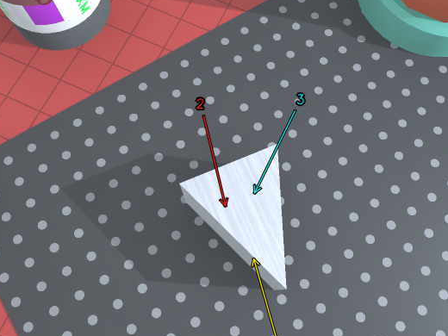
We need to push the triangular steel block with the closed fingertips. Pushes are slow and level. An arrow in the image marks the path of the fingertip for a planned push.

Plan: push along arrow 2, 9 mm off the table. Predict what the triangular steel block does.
It slides, and turns counterclockwise by about 20° (seen from above).
